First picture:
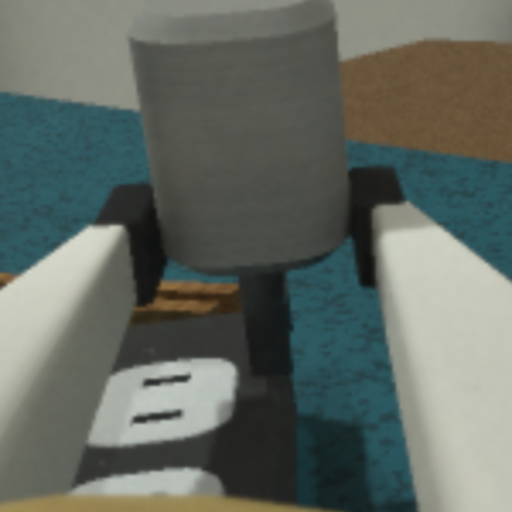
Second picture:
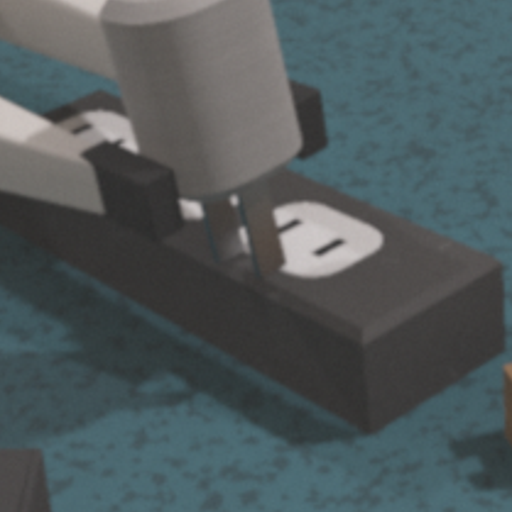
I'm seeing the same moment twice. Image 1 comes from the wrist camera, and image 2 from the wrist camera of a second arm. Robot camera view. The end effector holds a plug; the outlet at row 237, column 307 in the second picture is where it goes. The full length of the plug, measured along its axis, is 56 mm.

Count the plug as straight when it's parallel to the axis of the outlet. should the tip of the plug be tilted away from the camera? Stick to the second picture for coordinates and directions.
yes

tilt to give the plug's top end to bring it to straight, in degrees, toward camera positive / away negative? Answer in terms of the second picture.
+5°

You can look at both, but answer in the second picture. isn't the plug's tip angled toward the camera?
yes

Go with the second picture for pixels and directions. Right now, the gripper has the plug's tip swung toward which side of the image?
Right

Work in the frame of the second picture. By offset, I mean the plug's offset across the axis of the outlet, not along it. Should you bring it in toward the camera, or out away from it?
Out away from it

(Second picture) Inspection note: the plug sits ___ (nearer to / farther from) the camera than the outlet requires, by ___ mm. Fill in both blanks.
Nearer to, 13.8 mm

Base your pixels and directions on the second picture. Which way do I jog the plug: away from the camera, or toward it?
away

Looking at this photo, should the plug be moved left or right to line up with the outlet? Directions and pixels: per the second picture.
It should be moved right.
